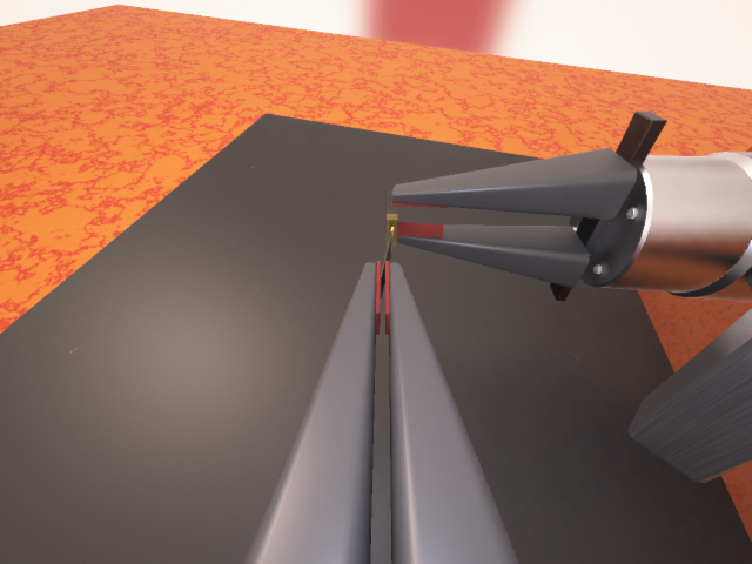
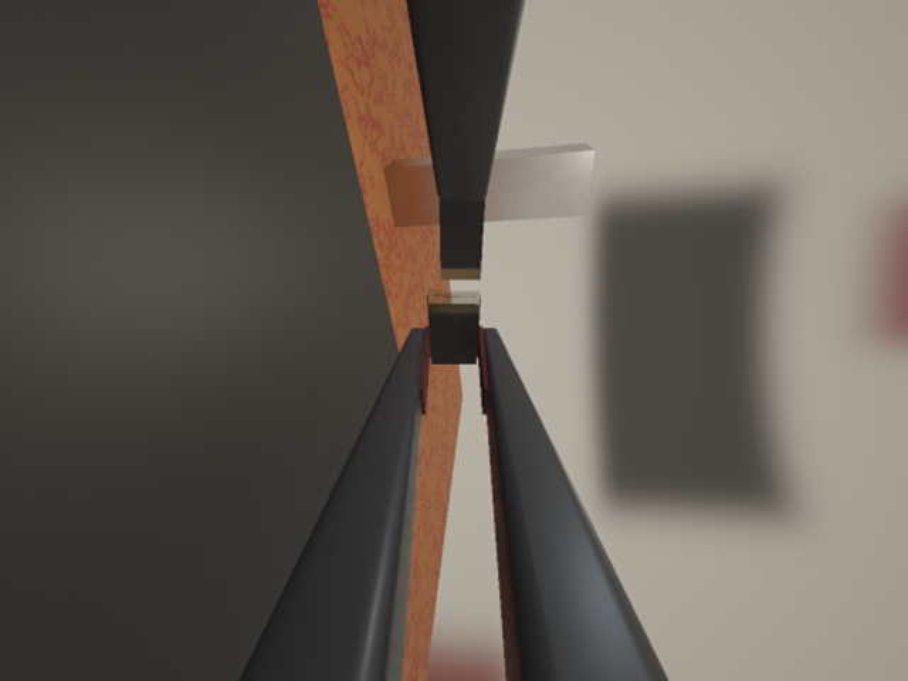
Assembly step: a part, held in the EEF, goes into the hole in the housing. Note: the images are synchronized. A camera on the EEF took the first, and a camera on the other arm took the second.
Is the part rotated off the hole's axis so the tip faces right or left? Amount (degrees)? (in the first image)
Right, 8 deg
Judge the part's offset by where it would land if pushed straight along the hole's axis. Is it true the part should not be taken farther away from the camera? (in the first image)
No
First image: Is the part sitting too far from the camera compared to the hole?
No
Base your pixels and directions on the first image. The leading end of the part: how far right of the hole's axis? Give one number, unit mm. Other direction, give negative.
0.2
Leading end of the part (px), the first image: (392, 237)
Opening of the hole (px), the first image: (391, 233)
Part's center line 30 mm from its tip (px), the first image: (383, 275)
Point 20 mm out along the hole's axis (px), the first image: (392, 256)
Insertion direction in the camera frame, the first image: [0.02, -0.68, 0.74]
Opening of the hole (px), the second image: (453, 295)
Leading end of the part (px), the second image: (460, 279)
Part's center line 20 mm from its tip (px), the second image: (461, 217)
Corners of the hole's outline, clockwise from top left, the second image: (433, 293), (474, 294), (474, 297), (433, 296)
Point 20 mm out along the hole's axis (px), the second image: (453, 243)
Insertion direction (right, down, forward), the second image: [0.00, 0.68, 0.73]
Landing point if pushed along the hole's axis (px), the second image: (460, 295)
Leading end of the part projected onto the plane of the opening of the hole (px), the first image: (392, 230)
